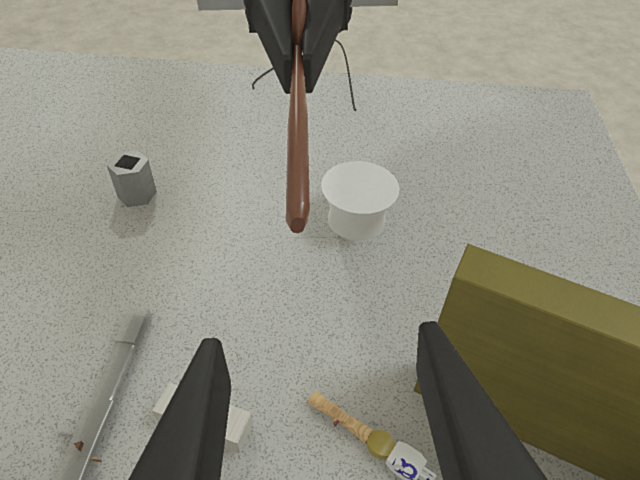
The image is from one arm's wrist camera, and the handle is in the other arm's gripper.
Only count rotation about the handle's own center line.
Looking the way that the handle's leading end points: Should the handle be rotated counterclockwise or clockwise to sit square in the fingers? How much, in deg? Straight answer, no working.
clockwise, 9°
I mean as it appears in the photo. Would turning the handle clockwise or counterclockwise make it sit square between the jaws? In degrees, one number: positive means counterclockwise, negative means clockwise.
9
